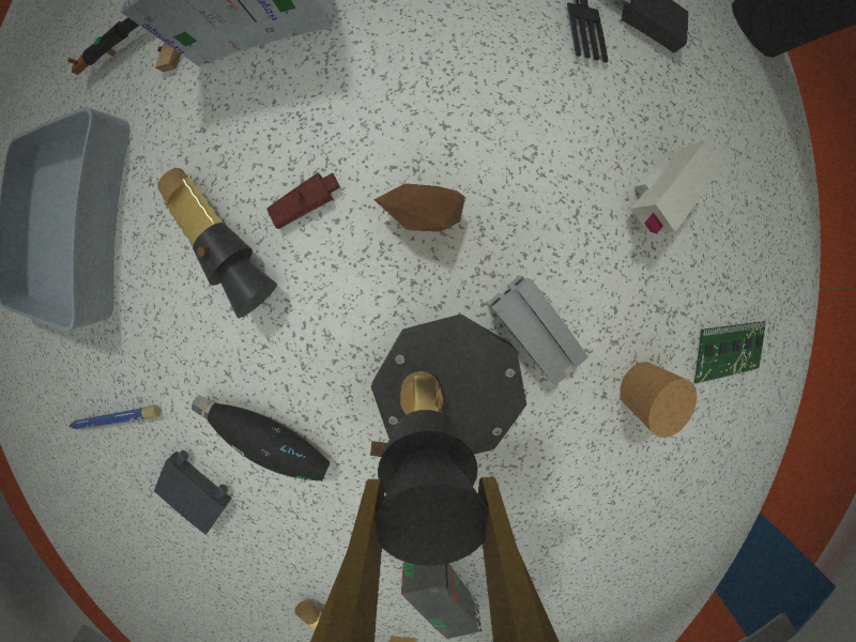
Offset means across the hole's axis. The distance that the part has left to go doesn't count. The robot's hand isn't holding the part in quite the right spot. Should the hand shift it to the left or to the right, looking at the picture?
It should shift it to the right.
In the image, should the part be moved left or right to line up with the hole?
Right
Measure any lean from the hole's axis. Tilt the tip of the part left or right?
Right
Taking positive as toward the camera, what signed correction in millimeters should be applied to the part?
-4.2 mm
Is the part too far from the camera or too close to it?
Too close to the camera, by 4.2 mm.
